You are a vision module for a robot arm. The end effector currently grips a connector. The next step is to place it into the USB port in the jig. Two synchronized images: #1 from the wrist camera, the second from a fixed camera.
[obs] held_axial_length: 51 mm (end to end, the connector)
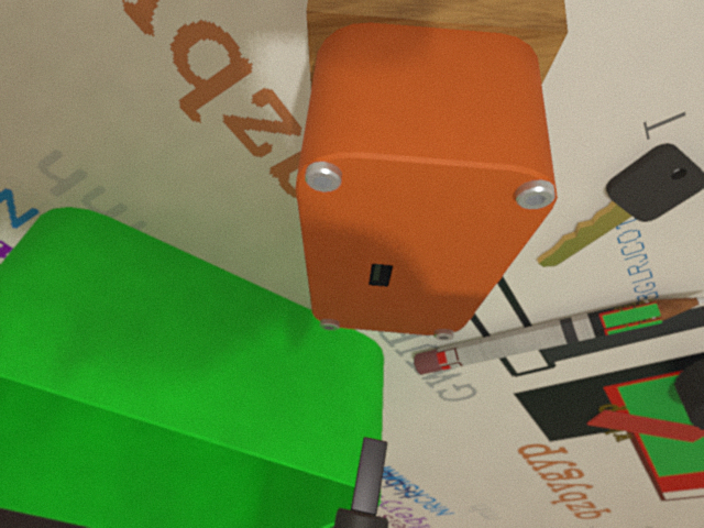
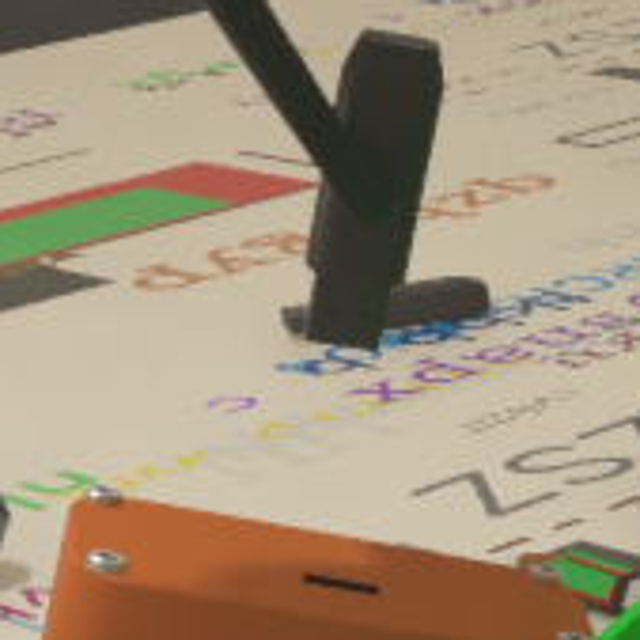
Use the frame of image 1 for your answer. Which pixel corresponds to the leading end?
(374, 443)
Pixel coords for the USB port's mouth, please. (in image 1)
(380, 275)
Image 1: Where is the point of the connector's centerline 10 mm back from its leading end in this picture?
(364, 501)
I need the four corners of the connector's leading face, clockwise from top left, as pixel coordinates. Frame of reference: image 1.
(363, 436), (388, 441), (383, 450), (361, 445)
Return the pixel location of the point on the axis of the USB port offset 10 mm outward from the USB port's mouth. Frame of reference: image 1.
(378, 314)
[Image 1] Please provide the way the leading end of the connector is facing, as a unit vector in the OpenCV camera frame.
[0.20, -0.86, 0.48]
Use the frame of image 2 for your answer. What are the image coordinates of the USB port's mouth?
(341, 584)
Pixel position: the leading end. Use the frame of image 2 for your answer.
(340, 342)
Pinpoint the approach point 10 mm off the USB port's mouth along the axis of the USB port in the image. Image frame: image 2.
(354, 526)
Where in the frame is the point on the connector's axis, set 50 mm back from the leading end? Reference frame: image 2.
(399, 45)
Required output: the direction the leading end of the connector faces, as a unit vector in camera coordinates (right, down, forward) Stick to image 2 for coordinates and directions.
[-0.22, 0.92, 0.32]
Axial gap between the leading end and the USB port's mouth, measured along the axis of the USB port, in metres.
0.040 m
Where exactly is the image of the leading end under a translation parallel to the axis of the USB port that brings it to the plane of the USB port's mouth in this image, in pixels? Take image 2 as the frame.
(288, 574)
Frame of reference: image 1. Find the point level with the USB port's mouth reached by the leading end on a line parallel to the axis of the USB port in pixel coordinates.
(384, 259)
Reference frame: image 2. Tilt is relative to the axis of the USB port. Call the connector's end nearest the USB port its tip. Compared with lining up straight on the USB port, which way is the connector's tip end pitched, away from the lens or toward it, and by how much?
Away from the lens, 7°
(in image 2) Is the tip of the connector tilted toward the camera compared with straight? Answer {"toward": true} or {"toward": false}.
{"toward": false}
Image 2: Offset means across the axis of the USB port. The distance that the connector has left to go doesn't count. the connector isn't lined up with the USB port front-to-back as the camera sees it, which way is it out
forward, toward the camera
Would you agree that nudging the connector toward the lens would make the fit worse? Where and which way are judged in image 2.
Yes
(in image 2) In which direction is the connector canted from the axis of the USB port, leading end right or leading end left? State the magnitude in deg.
Right, 1 degree
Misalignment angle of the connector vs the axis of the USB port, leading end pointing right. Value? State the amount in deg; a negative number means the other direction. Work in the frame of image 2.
+1
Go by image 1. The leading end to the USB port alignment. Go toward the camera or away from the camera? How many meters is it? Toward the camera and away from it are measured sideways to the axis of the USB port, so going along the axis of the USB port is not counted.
Away, 0.009 m
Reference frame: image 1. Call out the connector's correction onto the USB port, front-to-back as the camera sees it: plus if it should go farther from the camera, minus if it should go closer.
+9 mm
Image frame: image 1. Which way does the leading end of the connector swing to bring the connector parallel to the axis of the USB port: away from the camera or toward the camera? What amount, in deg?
Toward, 3 degrees
